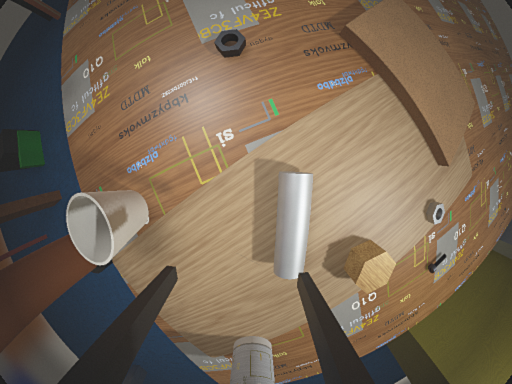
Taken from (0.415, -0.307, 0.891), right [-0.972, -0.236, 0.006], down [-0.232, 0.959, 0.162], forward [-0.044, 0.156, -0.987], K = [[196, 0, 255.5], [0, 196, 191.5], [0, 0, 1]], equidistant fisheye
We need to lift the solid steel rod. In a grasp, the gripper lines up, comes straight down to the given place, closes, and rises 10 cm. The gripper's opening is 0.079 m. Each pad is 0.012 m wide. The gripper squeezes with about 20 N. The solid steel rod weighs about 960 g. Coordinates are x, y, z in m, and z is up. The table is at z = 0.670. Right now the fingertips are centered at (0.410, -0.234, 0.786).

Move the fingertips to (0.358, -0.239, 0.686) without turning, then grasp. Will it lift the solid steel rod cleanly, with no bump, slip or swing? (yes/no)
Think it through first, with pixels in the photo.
Open fingertips: (254, 231) and (322, 232)
Their height above the table: 0.016 m
Way in: clear.
The fingers overlap it by 0.021 m from their tips.
Width at the pads: 0.036 m
Once gripped, the pads press on it head-on.
Weight: about 960 g
Center of mass: (292, 225), 0.009 m horizontally from the middle of where it's gripped
The pads can hold that.
Answer: yes
